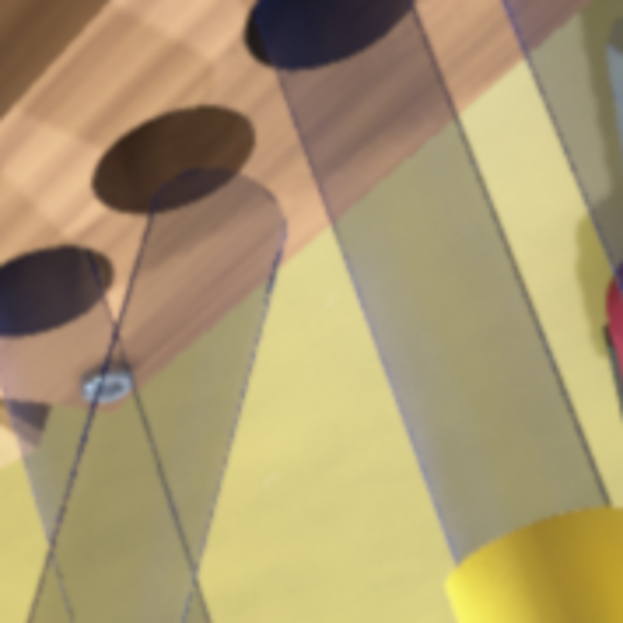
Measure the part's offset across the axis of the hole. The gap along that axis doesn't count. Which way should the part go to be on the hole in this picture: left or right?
left
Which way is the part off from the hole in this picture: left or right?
right
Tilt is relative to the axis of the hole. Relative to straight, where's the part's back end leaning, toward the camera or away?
It's leaning toward the camera.
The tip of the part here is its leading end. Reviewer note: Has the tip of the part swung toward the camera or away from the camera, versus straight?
The tip has swung 16° away from the camera.
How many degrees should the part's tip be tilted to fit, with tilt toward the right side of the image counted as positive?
-27°
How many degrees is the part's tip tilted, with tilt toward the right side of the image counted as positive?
27°
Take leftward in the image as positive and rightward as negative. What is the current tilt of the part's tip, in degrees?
-27°
